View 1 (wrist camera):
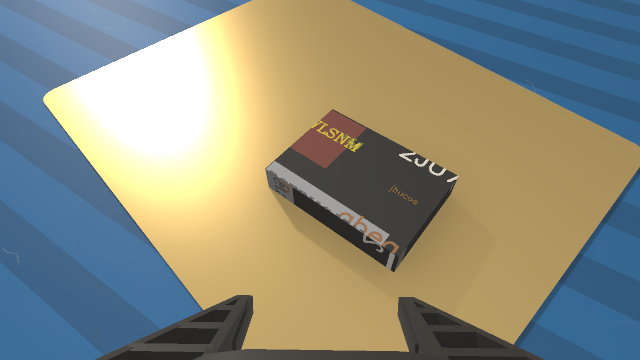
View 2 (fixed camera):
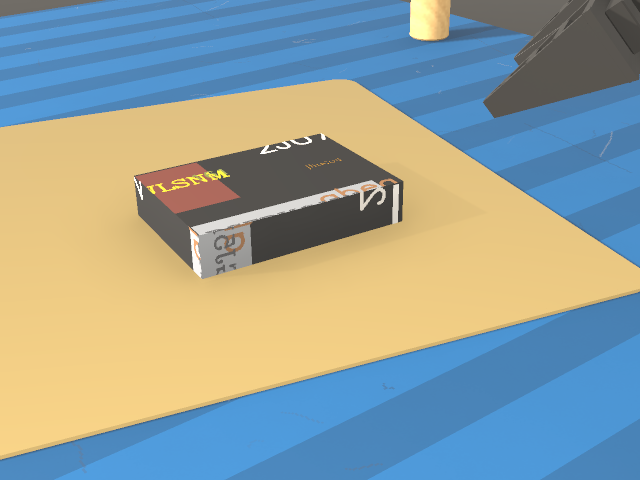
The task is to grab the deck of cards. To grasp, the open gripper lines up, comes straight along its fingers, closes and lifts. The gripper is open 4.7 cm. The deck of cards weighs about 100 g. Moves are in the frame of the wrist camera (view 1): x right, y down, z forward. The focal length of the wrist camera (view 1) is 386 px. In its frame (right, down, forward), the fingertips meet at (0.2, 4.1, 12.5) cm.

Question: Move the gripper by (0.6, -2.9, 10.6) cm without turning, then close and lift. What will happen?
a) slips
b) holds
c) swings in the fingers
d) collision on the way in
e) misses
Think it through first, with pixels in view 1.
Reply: Open fingertips: (294, 198) and (372, 199)
Their height above the table: 1.2 cm
Way in: a finger hits the deck of cards at (382, 211).
Answer: d
